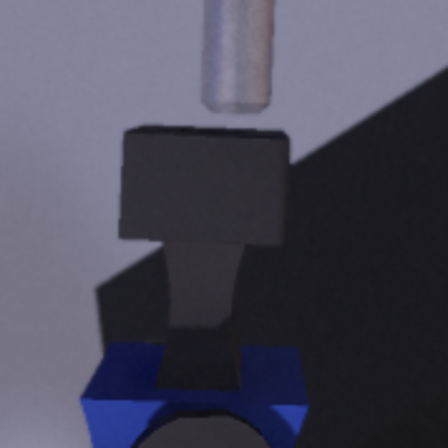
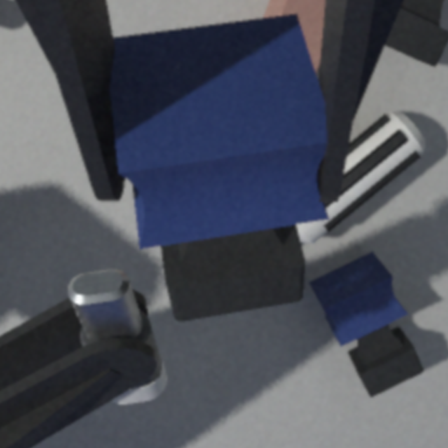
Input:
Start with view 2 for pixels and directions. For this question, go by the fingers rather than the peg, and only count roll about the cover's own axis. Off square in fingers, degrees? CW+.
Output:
-10°

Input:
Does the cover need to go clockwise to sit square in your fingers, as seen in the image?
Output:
Yes

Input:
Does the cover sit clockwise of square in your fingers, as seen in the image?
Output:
No

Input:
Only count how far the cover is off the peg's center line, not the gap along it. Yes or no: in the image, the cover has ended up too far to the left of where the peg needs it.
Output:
No
